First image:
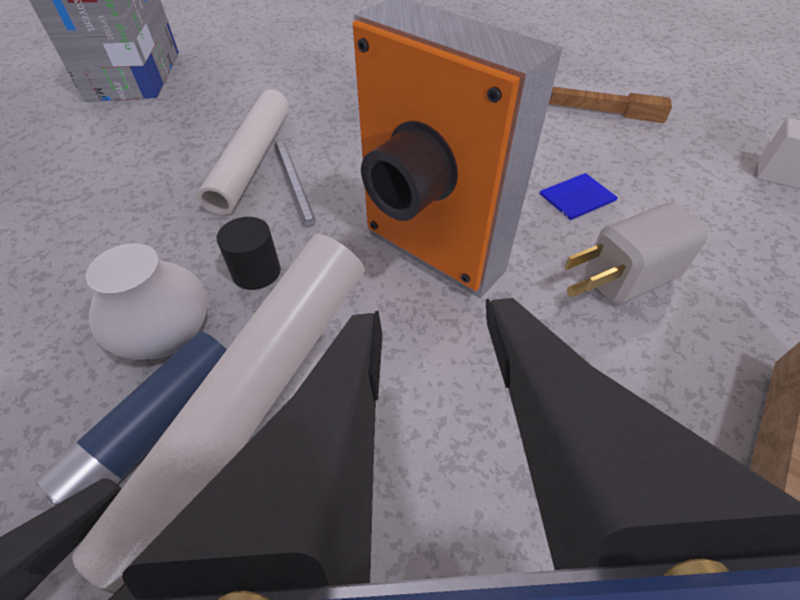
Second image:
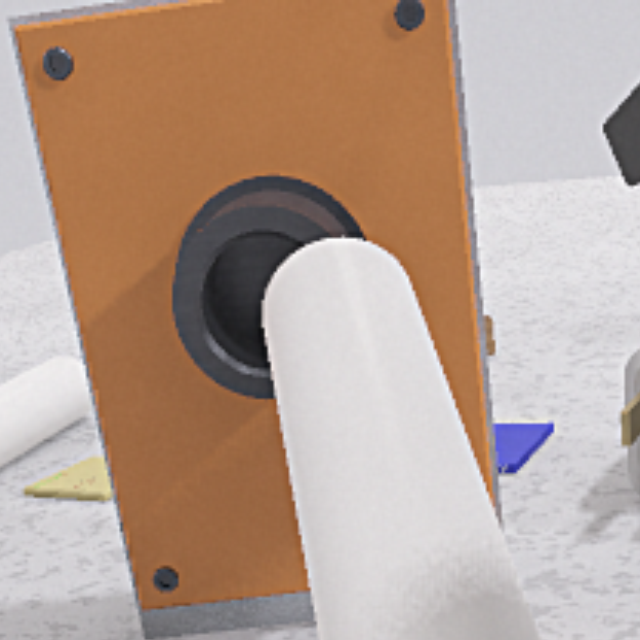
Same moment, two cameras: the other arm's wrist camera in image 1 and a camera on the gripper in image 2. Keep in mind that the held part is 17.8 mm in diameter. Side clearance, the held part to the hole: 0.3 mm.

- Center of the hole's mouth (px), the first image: (389, 187)
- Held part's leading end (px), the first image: (338, 254)
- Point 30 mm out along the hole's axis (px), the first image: (326, 234)
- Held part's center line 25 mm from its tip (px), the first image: (287, 325)
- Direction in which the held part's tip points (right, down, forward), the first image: [0.52, -0.80, 0.30]
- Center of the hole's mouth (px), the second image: (265, 305)
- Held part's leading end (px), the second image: (339, 313)
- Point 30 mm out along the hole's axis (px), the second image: (245, 350)
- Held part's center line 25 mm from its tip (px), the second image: (368, 420)
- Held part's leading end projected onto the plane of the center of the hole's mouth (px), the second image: (348, 263)
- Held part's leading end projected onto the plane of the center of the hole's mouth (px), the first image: (417, 192)

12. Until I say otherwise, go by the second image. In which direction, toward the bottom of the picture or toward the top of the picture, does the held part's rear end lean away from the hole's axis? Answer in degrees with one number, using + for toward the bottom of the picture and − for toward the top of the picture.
15

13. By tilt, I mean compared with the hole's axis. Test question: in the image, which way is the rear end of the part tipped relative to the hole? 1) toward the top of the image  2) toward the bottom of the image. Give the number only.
2

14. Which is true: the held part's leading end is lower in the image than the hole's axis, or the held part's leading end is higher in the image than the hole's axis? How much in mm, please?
Higher, 5.7 mm

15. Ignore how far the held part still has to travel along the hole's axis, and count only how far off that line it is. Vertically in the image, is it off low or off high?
High
